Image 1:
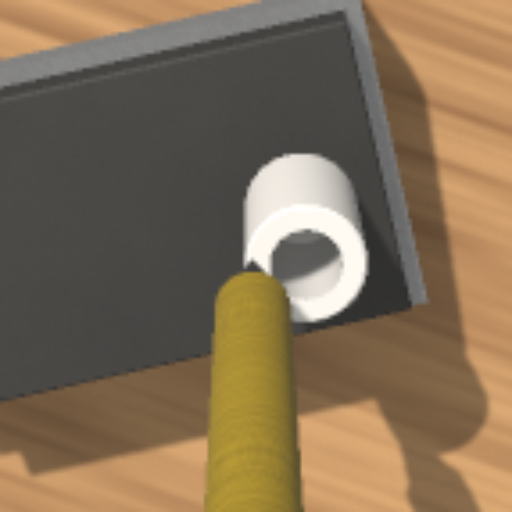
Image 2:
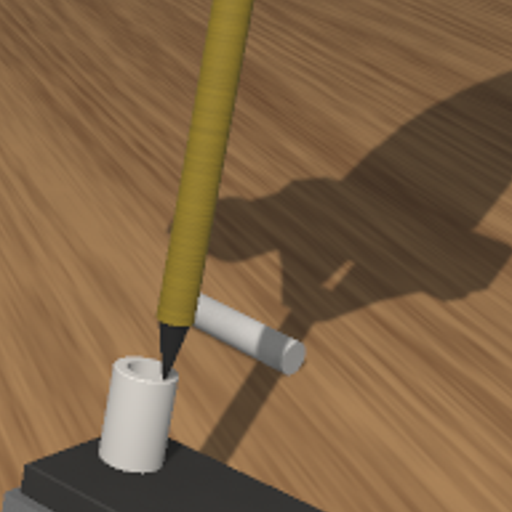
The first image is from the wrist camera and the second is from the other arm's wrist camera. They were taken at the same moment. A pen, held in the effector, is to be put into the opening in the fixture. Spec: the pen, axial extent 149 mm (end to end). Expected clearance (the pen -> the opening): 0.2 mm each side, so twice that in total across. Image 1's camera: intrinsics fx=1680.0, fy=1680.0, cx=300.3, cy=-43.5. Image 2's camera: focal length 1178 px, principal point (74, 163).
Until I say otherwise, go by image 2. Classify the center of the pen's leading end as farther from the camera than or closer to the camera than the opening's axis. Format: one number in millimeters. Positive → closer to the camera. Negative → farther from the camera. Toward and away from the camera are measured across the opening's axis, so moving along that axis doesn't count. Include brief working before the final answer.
Image 2: leading end at (164, 379), opening at (146, 368)
Image 1: leading end at (253, 263), opening at (306, 265)
Let g be the gap along the axis, d the offset away from image 2's camera, and s the offset to the right in image 2
s ≈ 5.2 mm
In image 2 it looks -1.9 mm out along the axis: 0.94 g + 0.35 d = -1.9
In image 1 it looks -7.8 mm across the axis (right is positive): 0.65 d - 0.76 s = -7.8
Solving: g = 0.2 mm, d = -5.9 mm
=> 5.9
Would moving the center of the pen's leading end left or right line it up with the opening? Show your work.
Leading end at (164, 379), opening at (146, 368)
Gap along the axis ≈ 0.2 mm
Pushed straight in, it lands at (164, 380)
Its miss has a component of 19.4 px right
Scale that way ≈ 3.71 px/mm
Offset = 19.4 / 3.71 = 5.2 mm
=> left
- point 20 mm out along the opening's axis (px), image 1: (311, 317)
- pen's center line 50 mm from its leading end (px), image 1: (253, 413)
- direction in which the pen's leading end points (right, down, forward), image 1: [-0.03, -0.17, 0.98]
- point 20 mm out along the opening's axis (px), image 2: (158, 300)
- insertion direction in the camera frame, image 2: [-0.15, 0.97, 0.19]
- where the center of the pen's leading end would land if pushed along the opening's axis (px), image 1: (253, 263)
